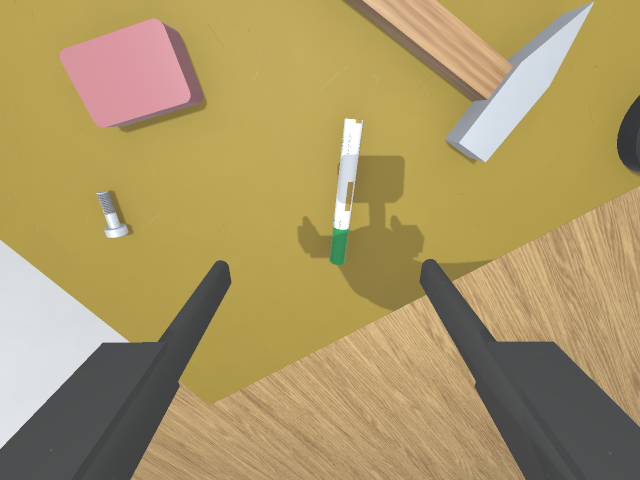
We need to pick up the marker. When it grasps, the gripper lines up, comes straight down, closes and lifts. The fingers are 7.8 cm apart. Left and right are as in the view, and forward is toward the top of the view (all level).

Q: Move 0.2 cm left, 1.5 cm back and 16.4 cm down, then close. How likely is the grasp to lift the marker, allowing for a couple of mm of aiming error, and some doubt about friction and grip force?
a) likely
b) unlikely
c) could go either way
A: c
